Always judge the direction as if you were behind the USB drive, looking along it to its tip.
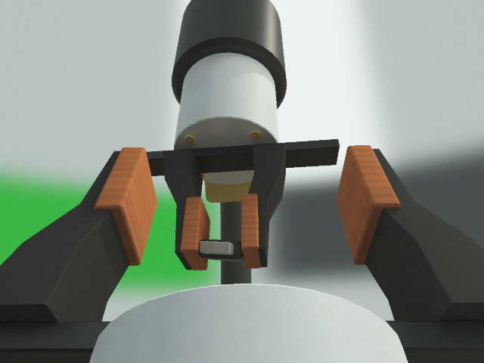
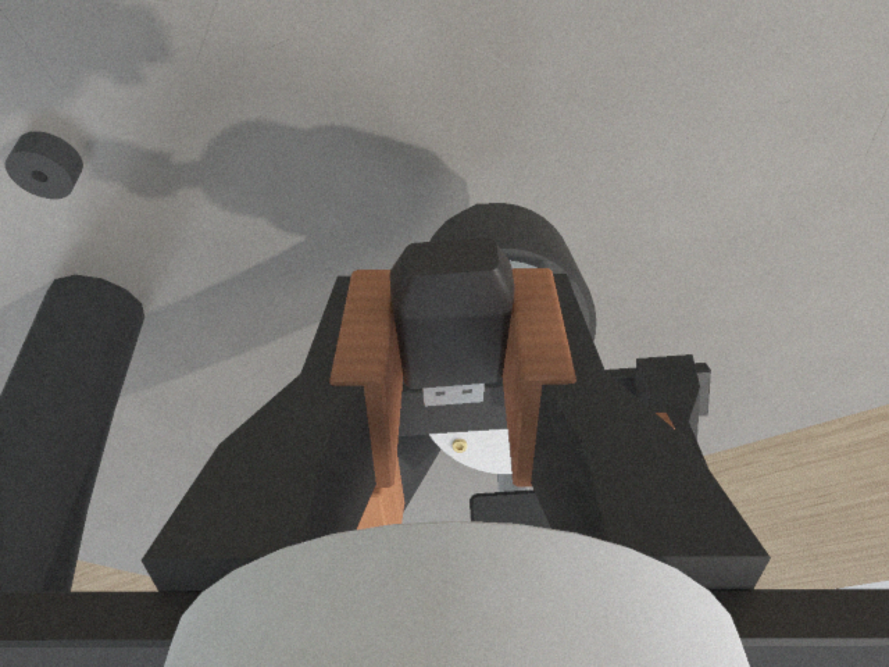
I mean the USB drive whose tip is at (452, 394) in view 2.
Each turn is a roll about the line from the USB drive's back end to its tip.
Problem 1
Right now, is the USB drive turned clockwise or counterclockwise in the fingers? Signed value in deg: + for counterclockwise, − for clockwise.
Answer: 5
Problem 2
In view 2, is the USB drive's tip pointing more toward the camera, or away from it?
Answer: away
